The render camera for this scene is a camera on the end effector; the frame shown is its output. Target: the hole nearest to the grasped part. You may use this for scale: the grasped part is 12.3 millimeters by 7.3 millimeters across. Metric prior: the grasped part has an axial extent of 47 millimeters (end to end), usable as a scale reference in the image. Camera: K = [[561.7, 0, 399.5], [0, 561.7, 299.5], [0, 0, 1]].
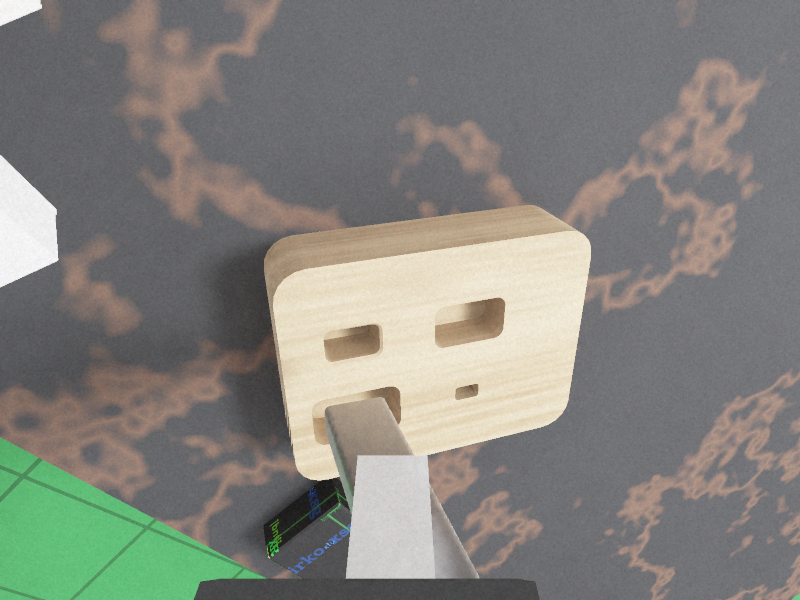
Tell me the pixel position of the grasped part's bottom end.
(356, 417)
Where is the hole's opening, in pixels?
(353, 344)
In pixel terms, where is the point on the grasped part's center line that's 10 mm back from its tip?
(367, 445)
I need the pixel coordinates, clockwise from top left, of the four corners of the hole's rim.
(323, 334), (379, 324), (381, 354), (326, 364)
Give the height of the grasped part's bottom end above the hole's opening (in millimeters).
25 mm
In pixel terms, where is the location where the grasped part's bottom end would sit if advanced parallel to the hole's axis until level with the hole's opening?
(331, 351)
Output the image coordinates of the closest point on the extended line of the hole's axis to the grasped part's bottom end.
(381, 408)
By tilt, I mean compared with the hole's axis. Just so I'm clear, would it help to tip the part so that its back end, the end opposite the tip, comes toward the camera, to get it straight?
No
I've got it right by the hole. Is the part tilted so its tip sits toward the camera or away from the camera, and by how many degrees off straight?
Tip away from the camera, 7°
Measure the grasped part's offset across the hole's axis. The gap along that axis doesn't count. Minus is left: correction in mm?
5 mm
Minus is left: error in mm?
-5 mm
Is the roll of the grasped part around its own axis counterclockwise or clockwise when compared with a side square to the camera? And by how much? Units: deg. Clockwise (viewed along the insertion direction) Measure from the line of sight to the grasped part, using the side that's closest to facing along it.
clockwise, 16 degrees
